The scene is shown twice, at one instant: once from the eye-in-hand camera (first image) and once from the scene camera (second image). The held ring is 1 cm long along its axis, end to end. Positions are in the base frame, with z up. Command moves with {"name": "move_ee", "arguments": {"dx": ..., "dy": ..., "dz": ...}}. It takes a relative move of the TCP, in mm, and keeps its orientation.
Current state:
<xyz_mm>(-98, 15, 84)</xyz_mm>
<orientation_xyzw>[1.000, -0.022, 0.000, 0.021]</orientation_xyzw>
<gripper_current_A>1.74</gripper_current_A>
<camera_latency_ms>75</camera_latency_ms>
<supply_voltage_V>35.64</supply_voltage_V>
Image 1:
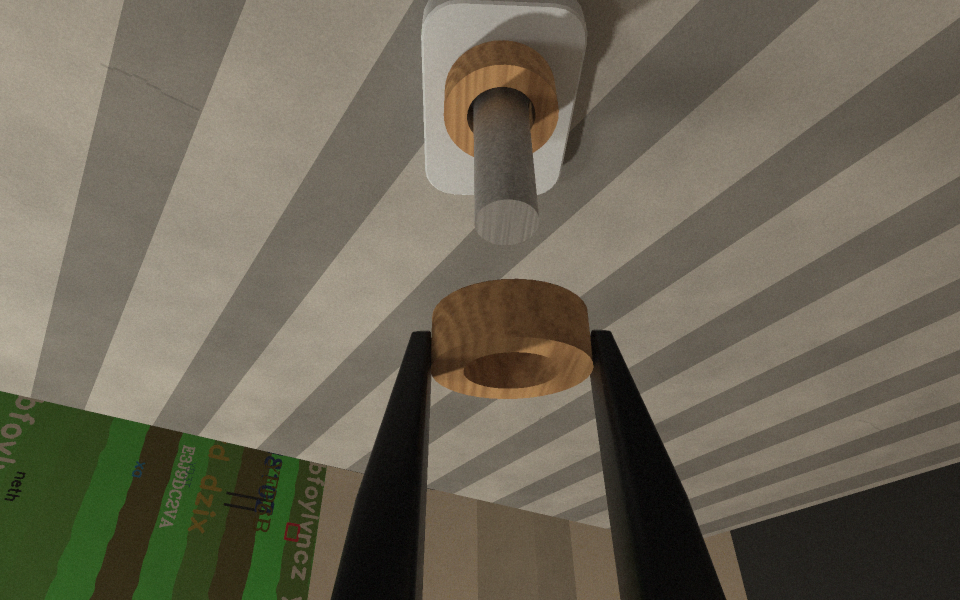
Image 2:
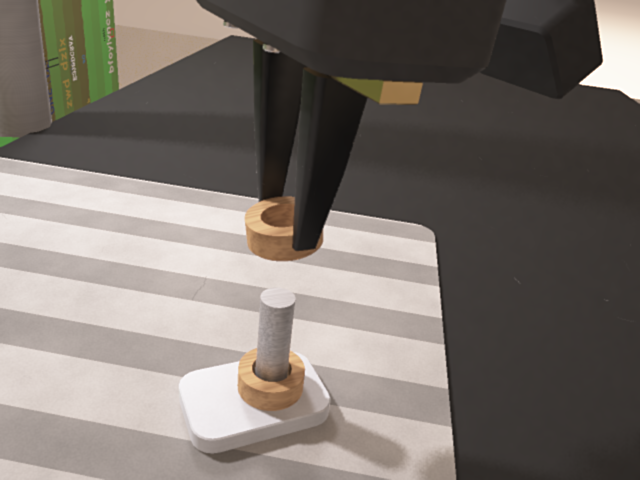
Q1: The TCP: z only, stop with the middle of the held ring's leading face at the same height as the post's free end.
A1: {"name": "move_ee", "arguments": {"dx": 0, "dy": 0, "dz": -25}}
